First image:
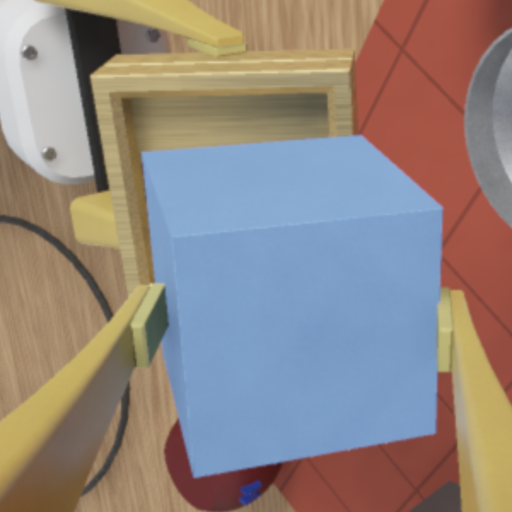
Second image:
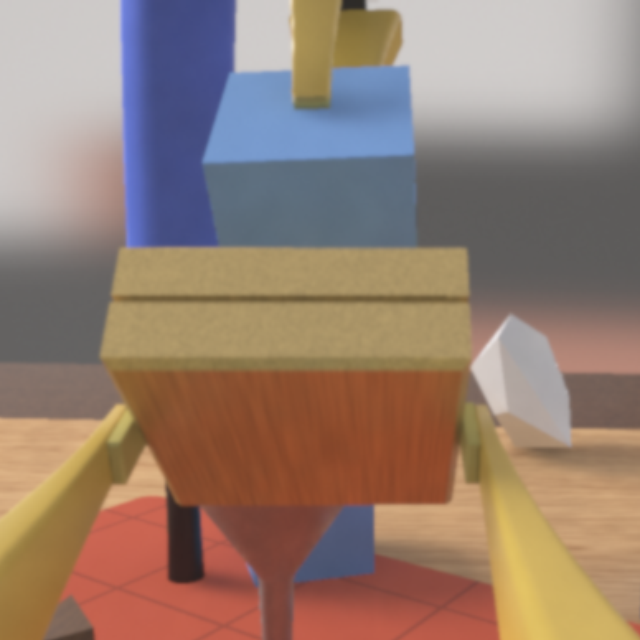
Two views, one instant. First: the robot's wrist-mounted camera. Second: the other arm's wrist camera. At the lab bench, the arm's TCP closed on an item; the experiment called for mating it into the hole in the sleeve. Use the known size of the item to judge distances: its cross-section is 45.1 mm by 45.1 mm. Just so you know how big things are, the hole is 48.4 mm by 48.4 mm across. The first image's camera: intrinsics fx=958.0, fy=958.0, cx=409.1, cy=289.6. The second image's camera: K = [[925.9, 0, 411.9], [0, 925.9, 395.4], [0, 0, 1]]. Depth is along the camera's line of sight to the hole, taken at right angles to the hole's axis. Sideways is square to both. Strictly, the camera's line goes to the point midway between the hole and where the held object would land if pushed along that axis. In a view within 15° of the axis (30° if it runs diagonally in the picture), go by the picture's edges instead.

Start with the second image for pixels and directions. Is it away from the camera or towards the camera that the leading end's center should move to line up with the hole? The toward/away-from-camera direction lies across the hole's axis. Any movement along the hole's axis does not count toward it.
towards
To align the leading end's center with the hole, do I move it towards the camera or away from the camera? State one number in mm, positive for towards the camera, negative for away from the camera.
10.8
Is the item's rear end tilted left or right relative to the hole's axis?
right
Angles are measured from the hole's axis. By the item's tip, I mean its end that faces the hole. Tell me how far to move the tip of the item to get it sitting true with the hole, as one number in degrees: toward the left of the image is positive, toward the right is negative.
-2°
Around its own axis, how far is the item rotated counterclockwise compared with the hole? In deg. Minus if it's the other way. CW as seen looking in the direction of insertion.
-3
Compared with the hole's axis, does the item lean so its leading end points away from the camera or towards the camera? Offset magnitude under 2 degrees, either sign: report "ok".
towards
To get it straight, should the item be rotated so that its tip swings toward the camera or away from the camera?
Away from the camera
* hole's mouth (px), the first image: (233, 195)
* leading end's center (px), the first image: (260, 245)
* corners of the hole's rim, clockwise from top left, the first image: (118, 100), (326, 94), (338, 282), (148, 287)
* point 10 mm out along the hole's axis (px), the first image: (226, 210)
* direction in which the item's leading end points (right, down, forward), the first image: [-0.33, -0.40, 0.86]
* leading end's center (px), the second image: (318, 249)
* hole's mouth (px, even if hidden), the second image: (308, 339)
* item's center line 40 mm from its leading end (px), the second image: (326, 165)
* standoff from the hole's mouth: 31.4 mm
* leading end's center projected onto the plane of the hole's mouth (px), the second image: (312, 367)
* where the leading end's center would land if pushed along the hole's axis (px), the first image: (277, 194)
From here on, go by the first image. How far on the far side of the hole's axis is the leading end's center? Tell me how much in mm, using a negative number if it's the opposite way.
-4.5
